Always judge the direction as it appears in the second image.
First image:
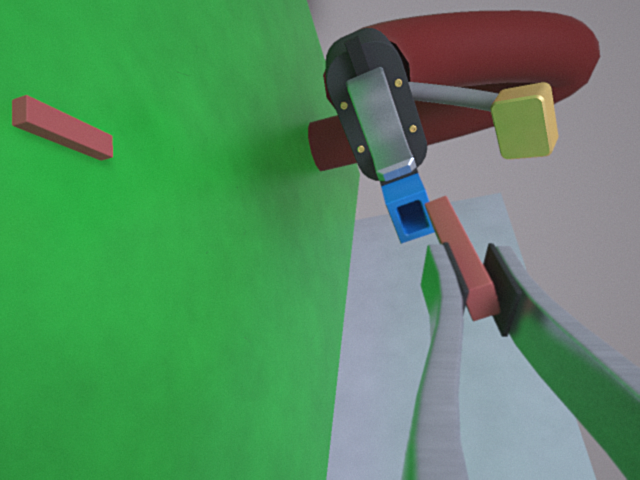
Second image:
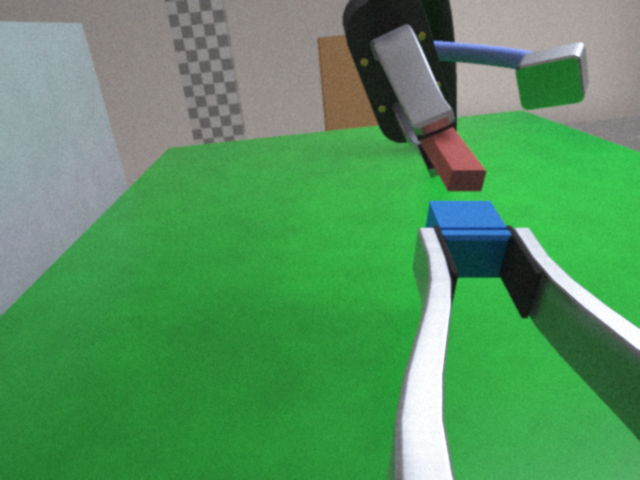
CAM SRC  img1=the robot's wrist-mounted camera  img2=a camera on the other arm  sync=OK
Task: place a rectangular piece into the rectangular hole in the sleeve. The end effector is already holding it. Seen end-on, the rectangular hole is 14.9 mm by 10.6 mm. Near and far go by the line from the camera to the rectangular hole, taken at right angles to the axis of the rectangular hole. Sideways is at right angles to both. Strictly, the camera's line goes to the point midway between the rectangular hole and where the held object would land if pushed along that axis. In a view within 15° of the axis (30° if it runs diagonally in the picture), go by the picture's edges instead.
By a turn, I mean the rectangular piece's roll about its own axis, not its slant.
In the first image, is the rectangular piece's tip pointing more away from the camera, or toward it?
Away
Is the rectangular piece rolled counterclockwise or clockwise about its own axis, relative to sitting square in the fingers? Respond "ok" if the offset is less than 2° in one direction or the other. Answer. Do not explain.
Clockwise
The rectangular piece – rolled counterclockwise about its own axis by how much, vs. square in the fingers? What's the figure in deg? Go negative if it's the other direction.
-25.7
